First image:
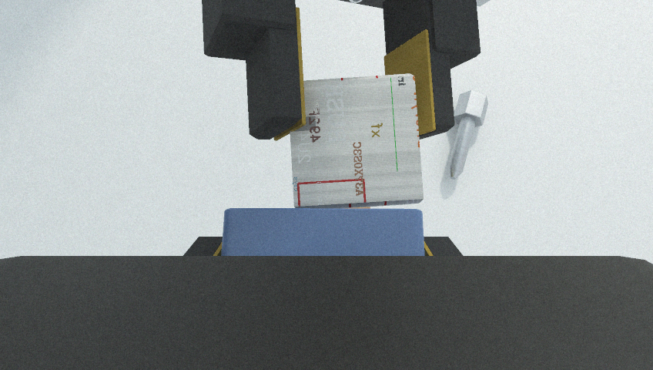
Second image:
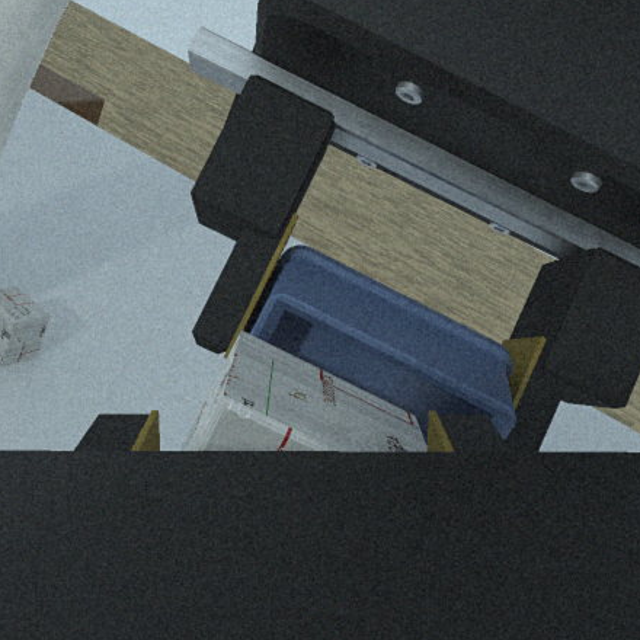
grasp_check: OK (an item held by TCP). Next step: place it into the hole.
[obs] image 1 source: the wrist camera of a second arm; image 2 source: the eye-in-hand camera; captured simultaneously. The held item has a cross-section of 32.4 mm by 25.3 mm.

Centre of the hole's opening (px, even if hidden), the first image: (324, 222)
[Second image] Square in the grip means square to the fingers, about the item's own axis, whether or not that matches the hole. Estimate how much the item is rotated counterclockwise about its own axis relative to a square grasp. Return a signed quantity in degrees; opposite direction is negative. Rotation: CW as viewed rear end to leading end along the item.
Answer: -27
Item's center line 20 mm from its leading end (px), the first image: (352, 136)
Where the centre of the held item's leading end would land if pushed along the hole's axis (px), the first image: (356, 222)
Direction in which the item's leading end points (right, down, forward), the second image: [-0.01, -0.23, 0.97]
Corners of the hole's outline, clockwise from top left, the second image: (282, 313), (495, 420), (401, 556), (206, 461)
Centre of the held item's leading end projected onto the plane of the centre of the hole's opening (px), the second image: (298, 422)
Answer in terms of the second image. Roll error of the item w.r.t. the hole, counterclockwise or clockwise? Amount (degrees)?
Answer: 1 deg clockwise
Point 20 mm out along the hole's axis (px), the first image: (324, 153)
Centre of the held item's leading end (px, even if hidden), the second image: (294, 434)
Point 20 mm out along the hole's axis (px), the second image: (333, 510)
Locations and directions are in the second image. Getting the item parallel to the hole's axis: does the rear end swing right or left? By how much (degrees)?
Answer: 6 deg left
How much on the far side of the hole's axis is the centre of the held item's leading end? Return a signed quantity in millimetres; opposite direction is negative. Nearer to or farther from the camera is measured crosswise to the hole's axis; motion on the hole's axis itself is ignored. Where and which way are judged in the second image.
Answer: -2
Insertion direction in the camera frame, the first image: [-0.01, 0.97, -0.25]
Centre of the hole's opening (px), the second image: (345, 441)
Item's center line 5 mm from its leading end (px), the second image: (294, 446)
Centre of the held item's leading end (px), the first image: (356, 207)
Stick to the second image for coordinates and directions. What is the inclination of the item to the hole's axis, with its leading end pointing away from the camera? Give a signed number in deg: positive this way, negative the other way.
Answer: +10
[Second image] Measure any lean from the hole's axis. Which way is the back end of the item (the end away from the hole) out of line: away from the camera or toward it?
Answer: Toward it
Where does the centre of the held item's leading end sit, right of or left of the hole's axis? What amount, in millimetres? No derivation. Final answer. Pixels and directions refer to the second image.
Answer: 9 mm left
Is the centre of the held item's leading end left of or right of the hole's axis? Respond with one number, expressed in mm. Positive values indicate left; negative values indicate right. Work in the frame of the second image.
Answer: +9
